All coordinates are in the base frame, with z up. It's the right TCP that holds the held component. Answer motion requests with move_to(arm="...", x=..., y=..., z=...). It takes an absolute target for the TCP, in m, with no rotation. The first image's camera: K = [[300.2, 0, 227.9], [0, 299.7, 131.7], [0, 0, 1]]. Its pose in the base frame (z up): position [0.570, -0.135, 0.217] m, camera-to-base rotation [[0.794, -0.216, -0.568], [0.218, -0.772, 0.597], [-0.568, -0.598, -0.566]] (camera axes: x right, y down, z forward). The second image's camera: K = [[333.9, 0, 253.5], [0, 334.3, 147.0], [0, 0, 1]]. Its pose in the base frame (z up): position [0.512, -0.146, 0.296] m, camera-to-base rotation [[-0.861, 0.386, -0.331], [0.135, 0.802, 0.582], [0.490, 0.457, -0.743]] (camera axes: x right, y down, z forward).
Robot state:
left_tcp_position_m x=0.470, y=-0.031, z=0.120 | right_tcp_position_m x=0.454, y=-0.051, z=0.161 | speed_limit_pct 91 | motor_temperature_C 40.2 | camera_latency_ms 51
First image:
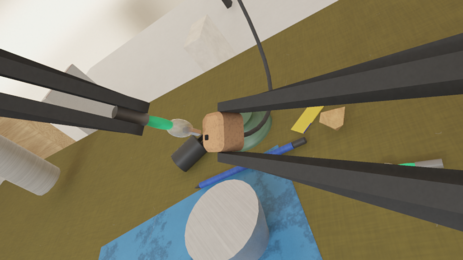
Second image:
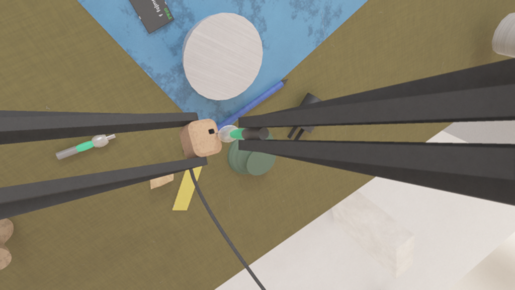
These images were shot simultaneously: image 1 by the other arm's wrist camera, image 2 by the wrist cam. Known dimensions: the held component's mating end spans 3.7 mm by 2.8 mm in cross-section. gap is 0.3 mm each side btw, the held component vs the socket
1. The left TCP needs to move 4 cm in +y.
move_to(arm="left", x=0.470, y=0.009, z=0.120)
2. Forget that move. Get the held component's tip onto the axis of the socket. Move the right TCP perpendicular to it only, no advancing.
move_to(arm="right", x=0.456, y=-0.054, z=0.160)
